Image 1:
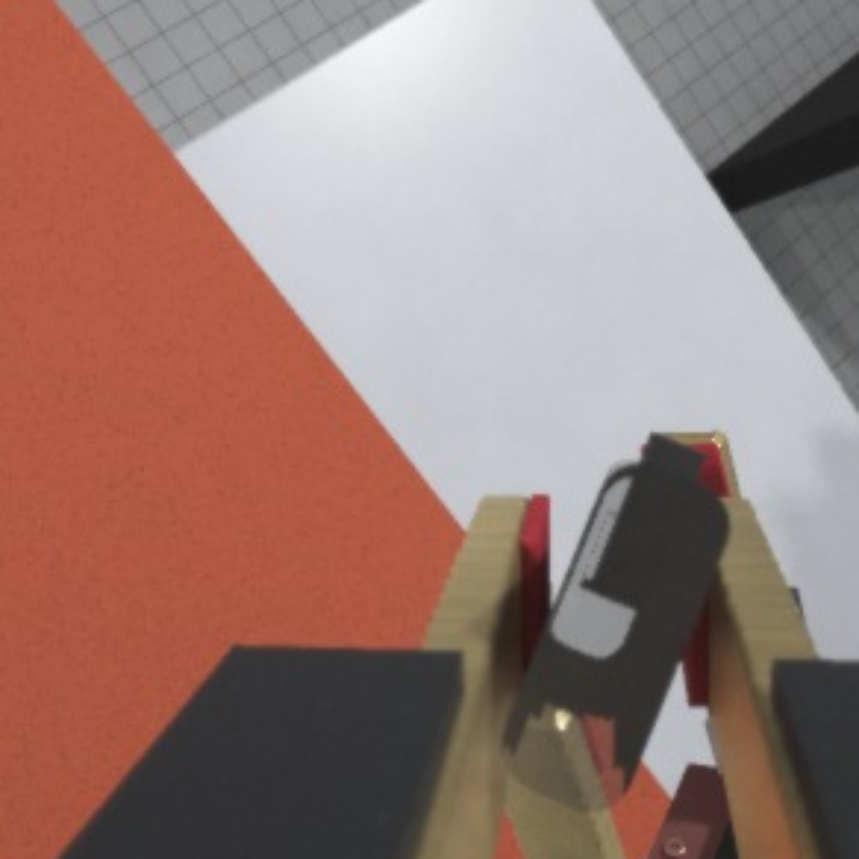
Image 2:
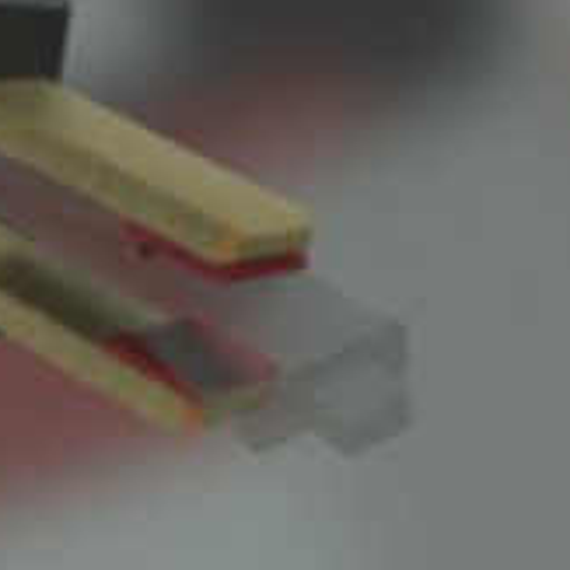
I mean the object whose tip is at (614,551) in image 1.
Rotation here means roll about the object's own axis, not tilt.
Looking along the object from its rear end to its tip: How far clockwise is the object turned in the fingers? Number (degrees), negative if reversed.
22

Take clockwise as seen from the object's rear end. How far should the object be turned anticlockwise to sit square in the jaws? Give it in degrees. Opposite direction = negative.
22

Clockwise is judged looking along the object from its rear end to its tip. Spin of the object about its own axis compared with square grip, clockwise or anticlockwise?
clockwise

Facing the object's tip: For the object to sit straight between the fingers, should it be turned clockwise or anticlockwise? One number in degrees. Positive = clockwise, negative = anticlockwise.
22
